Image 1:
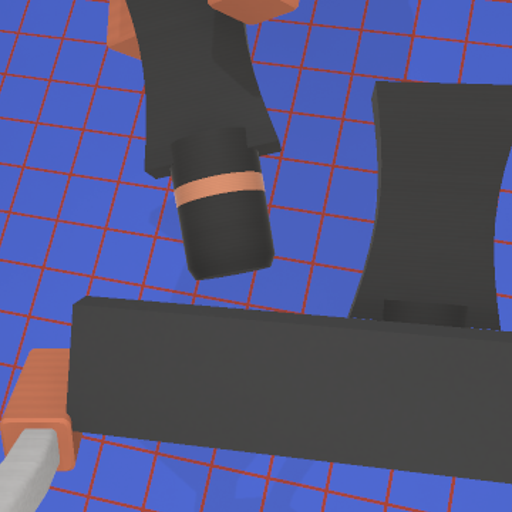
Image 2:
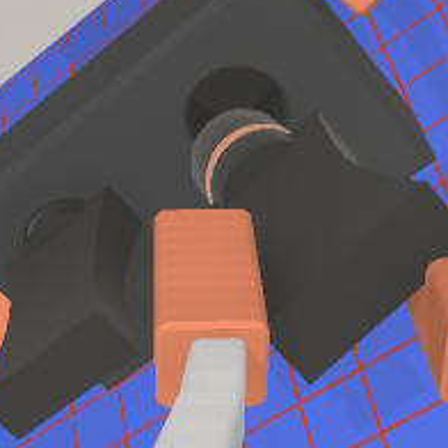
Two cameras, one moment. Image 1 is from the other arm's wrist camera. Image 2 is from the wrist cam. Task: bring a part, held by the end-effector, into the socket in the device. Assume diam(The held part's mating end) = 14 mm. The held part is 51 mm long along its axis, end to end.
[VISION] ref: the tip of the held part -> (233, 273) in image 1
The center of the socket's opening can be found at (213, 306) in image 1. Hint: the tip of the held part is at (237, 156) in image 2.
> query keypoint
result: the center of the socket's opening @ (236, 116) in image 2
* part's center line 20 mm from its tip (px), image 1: (211, 145)
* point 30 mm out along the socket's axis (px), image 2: (253, 219)
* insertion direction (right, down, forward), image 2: [0.00, -0.51, 0.86]
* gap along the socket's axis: 5 mm
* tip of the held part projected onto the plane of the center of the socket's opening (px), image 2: (234, 139)
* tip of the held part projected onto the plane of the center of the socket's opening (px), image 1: (230, 307)
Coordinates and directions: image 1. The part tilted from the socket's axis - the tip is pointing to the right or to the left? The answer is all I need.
right
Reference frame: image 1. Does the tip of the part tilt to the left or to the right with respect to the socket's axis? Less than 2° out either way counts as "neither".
right
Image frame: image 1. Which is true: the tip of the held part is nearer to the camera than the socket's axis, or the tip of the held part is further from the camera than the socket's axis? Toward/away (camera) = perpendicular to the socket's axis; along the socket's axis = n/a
further
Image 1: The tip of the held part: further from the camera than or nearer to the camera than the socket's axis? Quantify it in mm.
2 mm further
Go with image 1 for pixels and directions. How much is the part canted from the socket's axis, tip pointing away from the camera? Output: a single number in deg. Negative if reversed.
0
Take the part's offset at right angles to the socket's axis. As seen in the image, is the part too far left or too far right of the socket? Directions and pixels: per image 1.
Too far right
